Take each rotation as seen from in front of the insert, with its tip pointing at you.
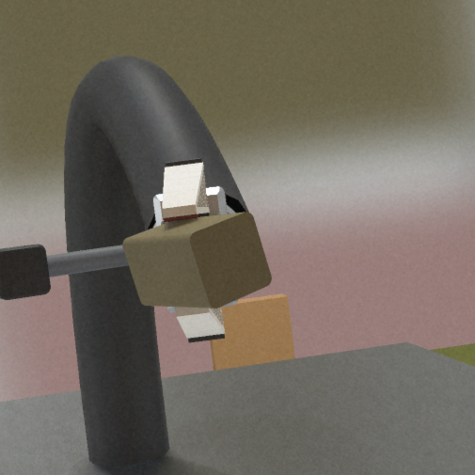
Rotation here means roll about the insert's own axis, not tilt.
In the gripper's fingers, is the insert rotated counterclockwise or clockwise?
Counterclockwise
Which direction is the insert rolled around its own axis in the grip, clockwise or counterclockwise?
Counterclockwise
